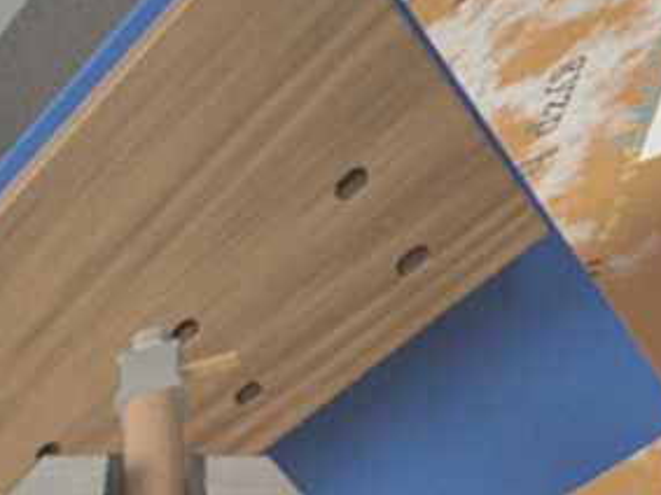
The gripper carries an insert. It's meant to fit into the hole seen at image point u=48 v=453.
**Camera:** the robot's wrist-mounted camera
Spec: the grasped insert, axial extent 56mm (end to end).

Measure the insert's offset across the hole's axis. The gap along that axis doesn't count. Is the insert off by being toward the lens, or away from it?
Toward the lens, 36 mm.

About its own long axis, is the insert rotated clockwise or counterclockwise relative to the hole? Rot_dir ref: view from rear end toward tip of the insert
Clockwise

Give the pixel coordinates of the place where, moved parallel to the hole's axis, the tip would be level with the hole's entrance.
(151, 283)

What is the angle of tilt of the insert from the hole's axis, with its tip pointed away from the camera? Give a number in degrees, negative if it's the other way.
-1

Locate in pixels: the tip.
(151, 336)

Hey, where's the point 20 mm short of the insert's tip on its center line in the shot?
(153, 406)
